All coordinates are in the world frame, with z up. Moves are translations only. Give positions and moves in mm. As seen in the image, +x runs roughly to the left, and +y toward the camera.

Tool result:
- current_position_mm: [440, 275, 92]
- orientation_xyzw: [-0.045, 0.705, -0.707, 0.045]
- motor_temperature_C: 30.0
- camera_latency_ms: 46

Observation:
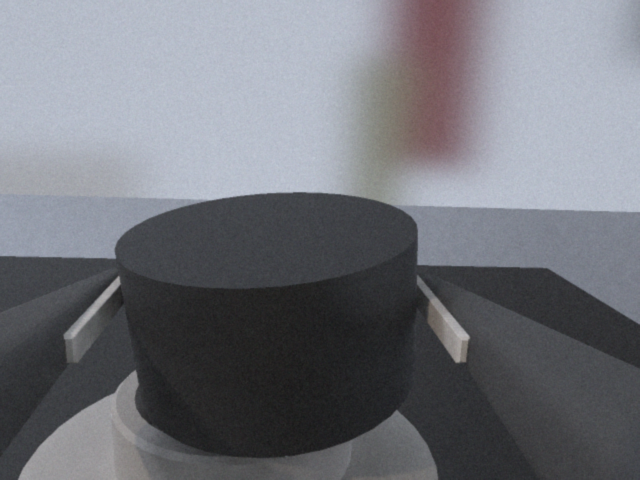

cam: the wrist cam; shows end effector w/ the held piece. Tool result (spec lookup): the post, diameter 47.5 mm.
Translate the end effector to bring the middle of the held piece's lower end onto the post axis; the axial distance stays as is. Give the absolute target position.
[449, 275, 92]
